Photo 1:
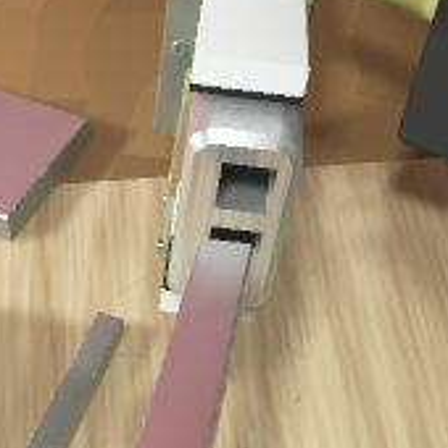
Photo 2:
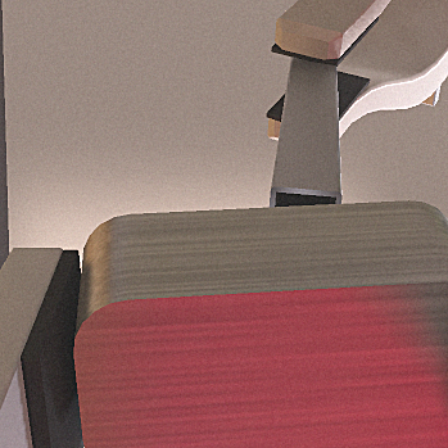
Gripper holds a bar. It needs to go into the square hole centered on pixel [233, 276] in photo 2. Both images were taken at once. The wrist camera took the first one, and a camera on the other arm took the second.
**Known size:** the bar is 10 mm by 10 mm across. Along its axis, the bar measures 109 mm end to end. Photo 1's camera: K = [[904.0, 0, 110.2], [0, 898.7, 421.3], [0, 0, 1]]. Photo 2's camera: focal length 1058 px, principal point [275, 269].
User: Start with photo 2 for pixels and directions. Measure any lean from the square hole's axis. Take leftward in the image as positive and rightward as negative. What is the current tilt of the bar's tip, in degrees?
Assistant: 8°
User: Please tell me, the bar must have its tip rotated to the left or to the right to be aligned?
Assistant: To the right.
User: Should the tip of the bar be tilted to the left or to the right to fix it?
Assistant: The tip should be tilted to the right.
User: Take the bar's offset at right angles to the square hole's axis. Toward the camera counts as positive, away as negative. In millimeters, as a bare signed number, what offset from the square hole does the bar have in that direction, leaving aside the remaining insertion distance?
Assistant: -4.8
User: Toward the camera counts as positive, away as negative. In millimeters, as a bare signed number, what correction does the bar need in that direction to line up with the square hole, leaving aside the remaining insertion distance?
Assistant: 4.8
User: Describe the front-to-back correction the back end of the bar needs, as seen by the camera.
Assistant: Leaning toward the camera
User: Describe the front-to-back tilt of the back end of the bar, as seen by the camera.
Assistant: Leaning away from the camera
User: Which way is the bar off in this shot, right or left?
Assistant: It's off to the right.
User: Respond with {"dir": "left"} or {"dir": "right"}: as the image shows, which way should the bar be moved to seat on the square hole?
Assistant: {"dir": "left"}
